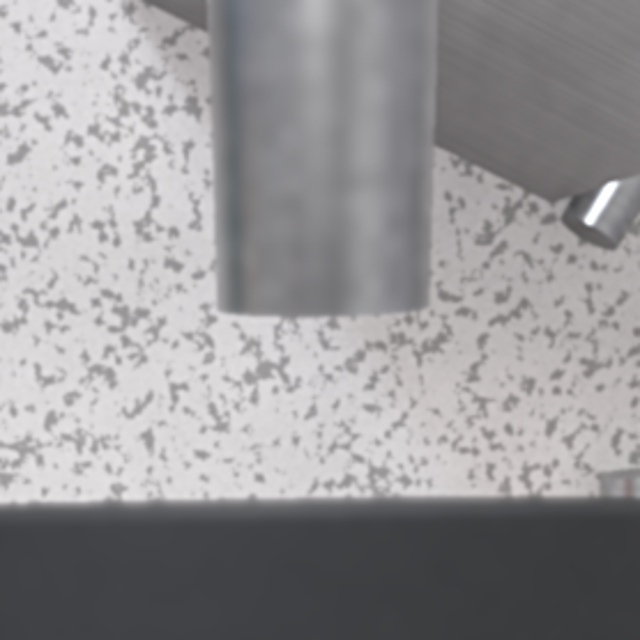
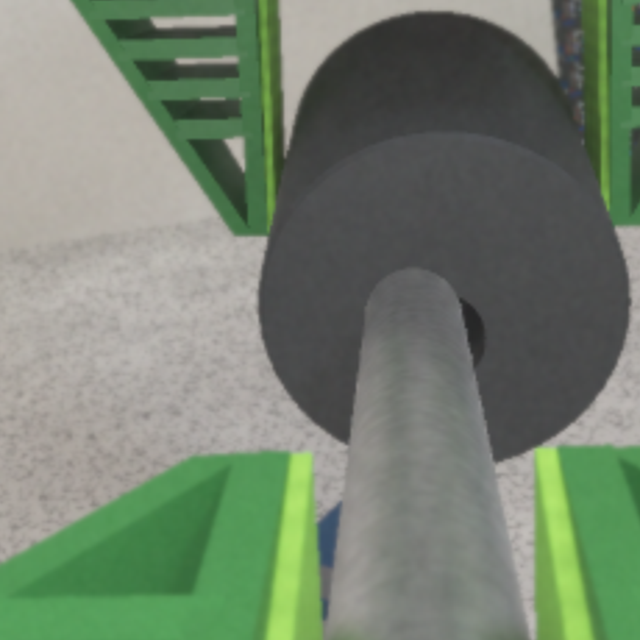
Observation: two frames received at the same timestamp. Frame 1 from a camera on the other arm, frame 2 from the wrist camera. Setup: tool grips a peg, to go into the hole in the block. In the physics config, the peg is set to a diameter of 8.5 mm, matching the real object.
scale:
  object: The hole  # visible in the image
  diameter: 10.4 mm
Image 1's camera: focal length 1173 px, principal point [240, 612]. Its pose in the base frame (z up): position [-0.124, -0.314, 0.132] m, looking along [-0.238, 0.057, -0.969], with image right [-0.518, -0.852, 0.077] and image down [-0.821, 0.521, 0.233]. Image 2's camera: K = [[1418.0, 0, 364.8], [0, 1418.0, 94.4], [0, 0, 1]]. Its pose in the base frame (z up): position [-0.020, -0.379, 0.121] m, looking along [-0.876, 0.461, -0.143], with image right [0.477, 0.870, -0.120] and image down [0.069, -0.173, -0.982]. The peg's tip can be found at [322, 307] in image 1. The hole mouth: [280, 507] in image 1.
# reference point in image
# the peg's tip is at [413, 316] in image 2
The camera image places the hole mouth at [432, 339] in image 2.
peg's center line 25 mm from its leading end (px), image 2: [416, 387]
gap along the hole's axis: 8.0 mm
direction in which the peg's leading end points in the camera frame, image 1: [0.02, 0.94, 0.33]

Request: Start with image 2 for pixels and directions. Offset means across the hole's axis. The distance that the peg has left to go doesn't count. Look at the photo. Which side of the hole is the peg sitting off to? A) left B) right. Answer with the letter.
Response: A

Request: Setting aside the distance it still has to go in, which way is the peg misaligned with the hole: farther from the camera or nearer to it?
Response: Nearer

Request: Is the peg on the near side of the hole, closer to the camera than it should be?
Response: Yes
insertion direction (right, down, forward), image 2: [0.02, -0.30, 0.95]
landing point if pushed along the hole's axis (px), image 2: [412, 277]
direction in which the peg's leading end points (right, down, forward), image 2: [0.03, -0.05, 1.00]

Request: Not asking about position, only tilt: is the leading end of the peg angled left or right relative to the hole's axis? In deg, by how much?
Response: 0°
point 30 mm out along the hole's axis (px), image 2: [440, 525]
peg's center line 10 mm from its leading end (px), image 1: [322, 34]
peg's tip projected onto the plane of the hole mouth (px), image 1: [324, 505]

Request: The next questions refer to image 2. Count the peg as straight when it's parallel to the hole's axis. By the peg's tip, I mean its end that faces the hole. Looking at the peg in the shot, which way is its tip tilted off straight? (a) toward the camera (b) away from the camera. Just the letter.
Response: b

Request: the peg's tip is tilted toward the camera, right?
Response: no

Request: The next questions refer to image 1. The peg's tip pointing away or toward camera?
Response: away
